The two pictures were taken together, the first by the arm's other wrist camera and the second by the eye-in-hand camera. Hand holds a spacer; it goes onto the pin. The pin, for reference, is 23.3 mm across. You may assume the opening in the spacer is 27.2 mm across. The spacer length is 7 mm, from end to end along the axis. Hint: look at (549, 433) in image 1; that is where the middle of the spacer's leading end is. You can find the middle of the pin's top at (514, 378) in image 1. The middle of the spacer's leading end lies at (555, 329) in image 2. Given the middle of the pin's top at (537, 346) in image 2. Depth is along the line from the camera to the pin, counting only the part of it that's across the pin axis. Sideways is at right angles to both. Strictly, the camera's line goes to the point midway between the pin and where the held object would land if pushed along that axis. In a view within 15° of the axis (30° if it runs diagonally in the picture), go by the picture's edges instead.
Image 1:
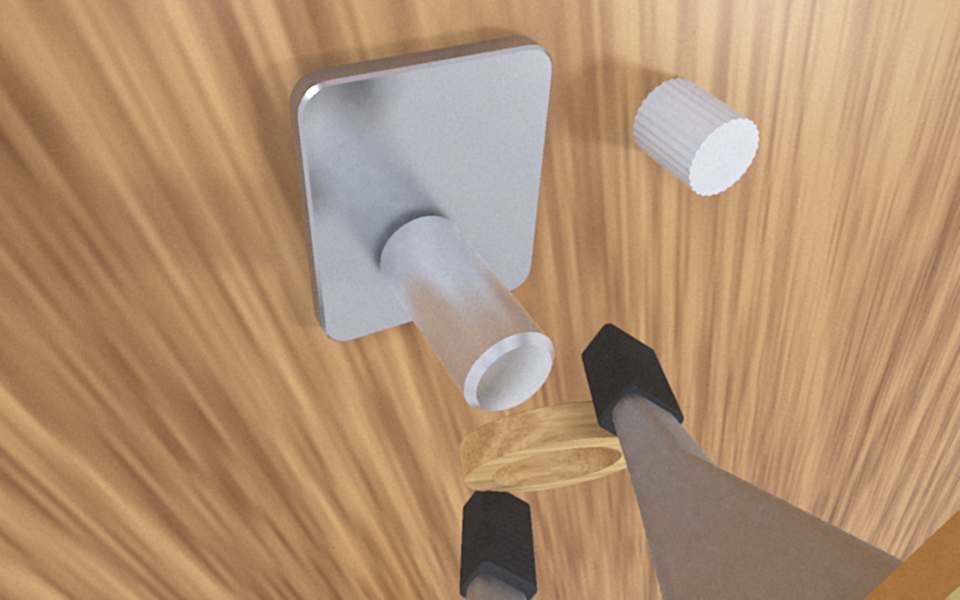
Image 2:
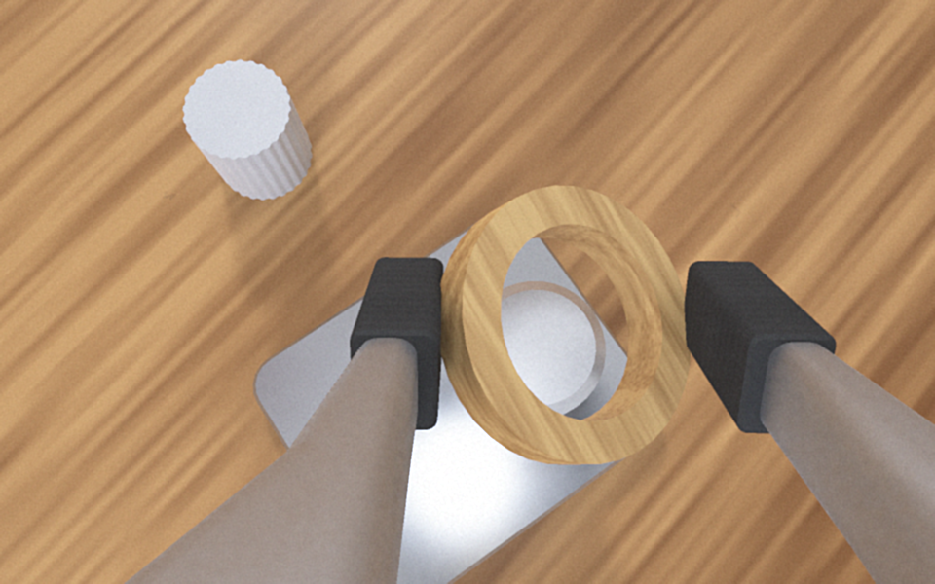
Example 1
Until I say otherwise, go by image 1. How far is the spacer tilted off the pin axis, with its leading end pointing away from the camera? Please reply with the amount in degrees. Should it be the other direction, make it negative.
-14

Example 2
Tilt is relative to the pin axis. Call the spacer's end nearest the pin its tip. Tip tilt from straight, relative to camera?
14° toward the camera.

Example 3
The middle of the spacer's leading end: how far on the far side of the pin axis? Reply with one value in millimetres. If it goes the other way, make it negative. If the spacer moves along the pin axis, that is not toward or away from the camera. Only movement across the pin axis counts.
0.3
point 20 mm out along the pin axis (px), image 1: (561, 442)
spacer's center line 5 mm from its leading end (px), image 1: (554, 456)
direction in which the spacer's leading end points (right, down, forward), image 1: [-0.15, -0.89, 0.43]
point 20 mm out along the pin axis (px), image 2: (551, 323)
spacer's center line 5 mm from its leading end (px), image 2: (575, 323)
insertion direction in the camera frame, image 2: [-0.01, 0.22, 0.98]
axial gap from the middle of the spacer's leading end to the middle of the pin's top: 16.4 mm
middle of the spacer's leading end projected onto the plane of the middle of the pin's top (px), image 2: (543, 347)
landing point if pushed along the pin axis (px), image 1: (511, 381)

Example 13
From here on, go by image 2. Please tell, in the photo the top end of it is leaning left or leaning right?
right

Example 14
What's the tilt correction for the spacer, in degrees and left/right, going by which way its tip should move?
28° right

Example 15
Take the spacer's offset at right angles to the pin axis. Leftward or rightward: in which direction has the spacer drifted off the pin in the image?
Rightward

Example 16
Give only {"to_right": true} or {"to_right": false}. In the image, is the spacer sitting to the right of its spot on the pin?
{"to_right": true}
